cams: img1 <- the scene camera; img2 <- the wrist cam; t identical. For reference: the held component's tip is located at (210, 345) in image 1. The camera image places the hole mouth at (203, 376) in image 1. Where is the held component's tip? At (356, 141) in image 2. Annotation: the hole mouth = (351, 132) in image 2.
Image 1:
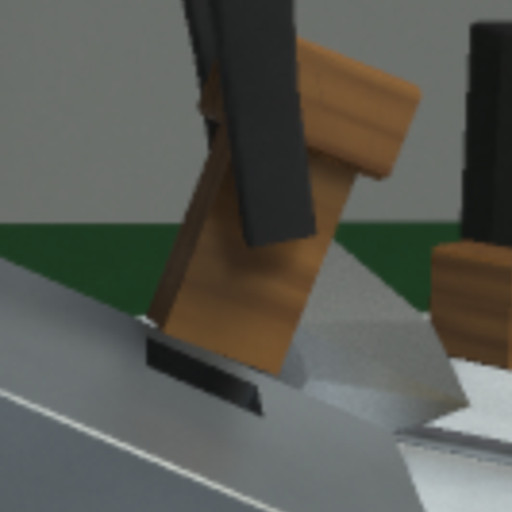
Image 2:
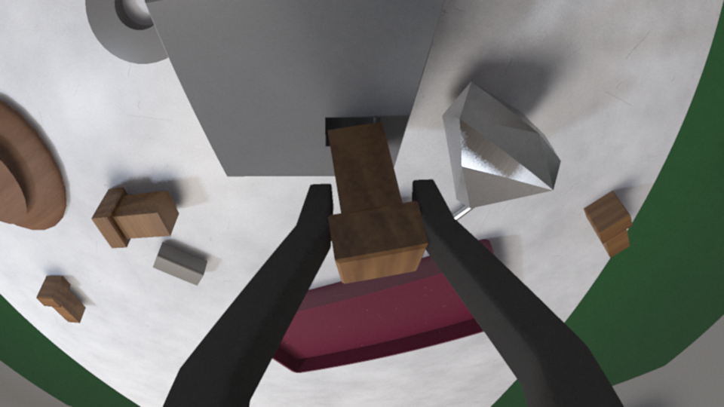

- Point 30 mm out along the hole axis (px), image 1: (285, 203)
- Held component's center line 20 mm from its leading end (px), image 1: (256, 226)
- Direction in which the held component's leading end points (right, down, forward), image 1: [-0.36, 0.93, 0.12]
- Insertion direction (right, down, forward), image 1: [-0.42, 0.88, 0.25]
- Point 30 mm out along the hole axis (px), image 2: (353, 206)
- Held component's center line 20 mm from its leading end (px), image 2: (365, 189)
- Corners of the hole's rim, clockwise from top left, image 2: (324, 117), (380, 117), (375, 147), (325, 146)
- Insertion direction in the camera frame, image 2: [-0.03, -0.92, 0.39]
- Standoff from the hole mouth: 5 mm
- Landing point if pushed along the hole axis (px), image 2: (355, 131)
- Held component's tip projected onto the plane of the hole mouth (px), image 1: (198, 371)

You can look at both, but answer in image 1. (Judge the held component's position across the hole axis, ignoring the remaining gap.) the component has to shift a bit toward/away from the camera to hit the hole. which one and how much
toward, 1 mm

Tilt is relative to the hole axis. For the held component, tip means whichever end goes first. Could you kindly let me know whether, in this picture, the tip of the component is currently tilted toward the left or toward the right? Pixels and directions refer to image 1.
The tip is tilted toward the right.

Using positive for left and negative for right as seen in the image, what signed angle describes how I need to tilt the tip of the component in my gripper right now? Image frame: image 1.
4°

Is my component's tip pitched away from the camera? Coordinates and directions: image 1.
No.

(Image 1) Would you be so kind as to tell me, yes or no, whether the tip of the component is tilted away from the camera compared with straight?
No

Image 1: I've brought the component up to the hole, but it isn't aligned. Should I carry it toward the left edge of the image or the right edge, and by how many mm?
The right edge, 1 mm

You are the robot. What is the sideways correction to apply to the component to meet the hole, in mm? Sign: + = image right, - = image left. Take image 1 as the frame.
+1 mm

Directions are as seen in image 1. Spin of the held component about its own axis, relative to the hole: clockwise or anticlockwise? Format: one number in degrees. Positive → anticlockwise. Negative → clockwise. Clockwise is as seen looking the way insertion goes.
5

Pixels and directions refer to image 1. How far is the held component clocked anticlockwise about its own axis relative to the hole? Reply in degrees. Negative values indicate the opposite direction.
5
